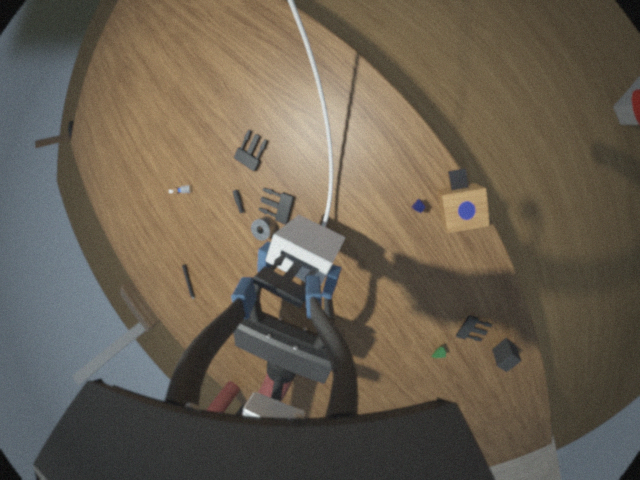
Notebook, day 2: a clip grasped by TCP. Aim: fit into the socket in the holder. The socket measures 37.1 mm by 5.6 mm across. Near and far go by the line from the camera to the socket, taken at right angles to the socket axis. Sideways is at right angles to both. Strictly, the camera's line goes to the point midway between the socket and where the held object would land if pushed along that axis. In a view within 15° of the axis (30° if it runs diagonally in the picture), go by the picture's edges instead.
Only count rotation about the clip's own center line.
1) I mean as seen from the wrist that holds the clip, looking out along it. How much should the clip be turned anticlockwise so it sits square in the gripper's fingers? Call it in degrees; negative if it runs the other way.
23
